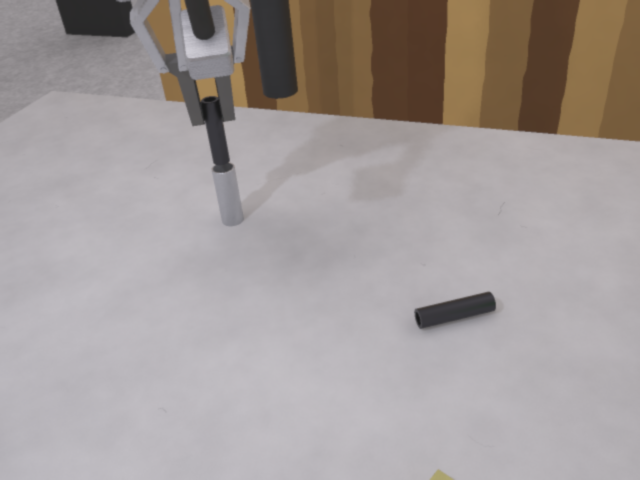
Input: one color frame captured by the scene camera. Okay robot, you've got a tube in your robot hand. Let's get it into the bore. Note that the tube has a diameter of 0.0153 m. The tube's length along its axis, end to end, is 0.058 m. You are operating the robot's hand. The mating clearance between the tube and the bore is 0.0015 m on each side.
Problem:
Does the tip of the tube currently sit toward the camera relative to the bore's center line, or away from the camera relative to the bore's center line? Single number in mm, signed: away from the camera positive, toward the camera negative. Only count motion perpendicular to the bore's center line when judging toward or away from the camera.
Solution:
-1
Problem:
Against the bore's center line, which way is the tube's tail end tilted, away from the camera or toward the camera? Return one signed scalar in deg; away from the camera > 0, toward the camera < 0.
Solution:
0
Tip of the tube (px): (221, 161)
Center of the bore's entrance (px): (222, 167)
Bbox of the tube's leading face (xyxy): [213, 156, 230, 165]
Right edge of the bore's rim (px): (232, 165)
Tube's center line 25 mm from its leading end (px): (216, 135)
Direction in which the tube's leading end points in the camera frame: [0.08, 0.80, 0.60]
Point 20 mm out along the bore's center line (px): (219, 147)
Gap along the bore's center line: 7 mm
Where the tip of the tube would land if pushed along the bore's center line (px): (222, 168)
